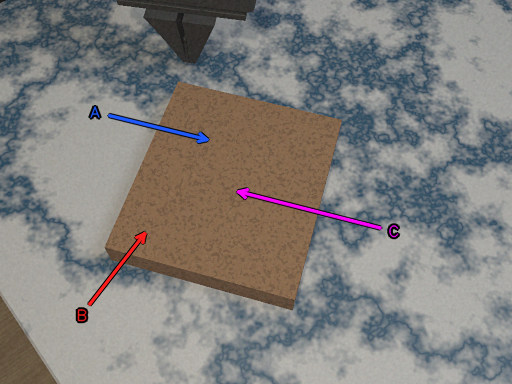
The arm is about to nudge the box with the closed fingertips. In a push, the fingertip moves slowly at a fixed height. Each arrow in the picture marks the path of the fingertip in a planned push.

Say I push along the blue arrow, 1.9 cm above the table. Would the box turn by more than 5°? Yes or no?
Yes
